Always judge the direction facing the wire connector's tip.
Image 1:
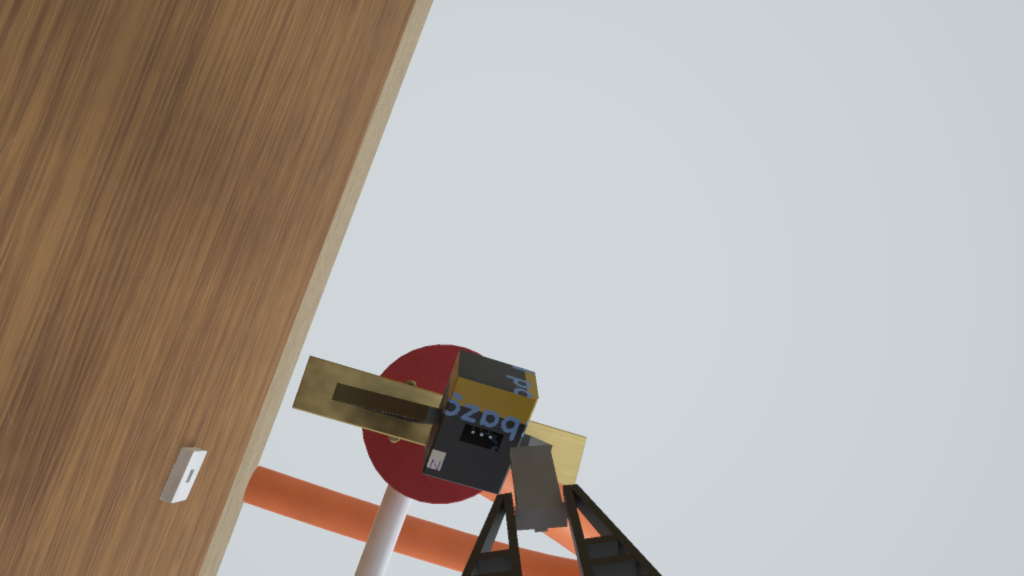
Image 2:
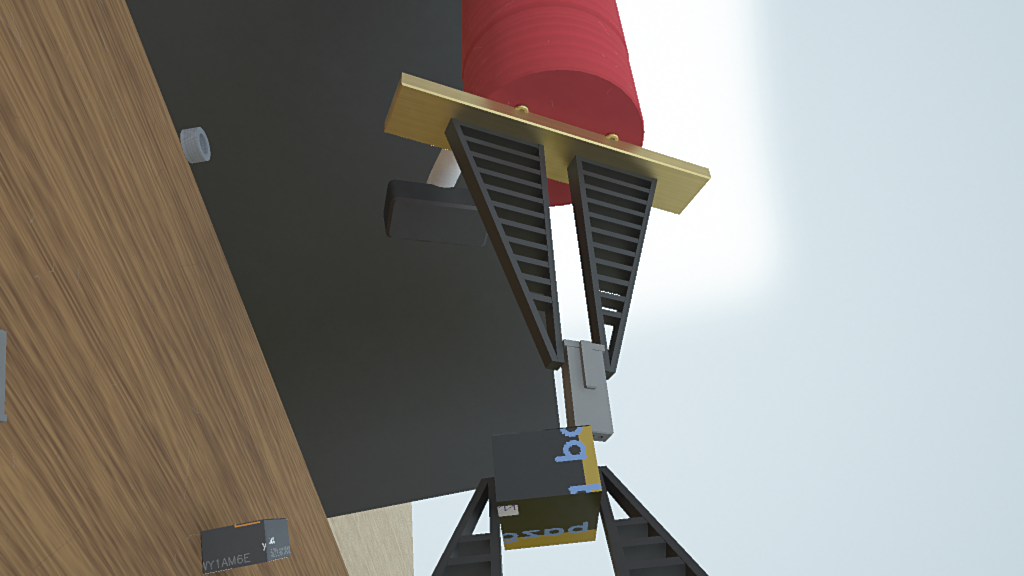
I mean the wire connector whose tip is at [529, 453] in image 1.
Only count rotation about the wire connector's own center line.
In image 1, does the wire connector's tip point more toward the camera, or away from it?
Away
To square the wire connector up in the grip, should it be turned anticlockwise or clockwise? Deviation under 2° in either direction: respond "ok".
Clockwise
